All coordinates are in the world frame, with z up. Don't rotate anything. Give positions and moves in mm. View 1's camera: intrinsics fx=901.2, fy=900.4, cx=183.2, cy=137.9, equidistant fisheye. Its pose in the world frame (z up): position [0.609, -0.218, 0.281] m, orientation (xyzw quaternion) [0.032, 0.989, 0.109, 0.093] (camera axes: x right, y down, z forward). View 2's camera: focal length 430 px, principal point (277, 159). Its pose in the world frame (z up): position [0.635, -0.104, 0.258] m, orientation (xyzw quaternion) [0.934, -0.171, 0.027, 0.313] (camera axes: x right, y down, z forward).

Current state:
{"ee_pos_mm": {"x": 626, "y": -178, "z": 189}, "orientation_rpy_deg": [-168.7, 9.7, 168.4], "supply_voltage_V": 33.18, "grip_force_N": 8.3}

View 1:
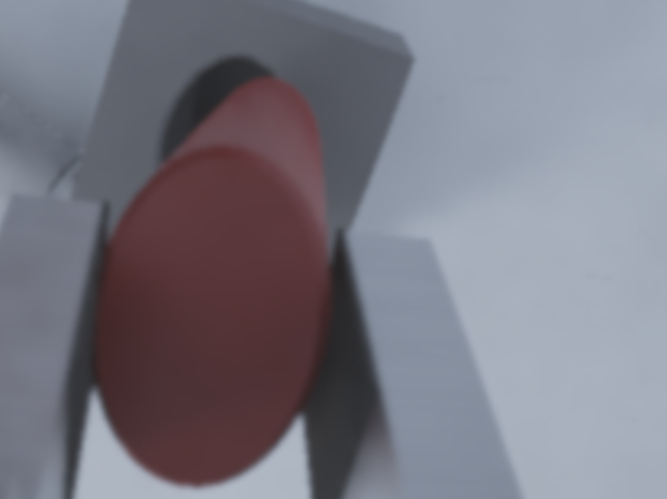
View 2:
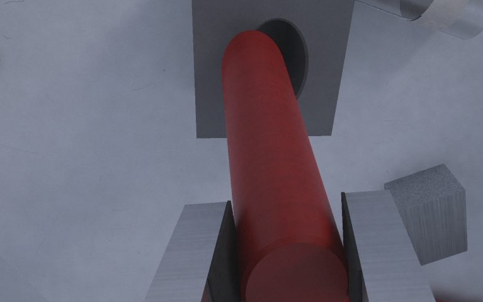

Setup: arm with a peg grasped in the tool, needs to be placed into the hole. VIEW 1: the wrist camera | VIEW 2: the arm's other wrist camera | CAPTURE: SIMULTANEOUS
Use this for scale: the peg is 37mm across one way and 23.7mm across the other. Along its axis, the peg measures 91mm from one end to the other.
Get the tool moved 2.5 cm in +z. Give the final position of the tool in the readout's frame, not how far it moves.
{"x": 626, "y": -178, "z": 214}

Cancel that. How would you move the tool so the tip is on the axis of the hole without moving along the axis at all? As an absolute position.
{"x": 634, "y": -181, "z": 189}
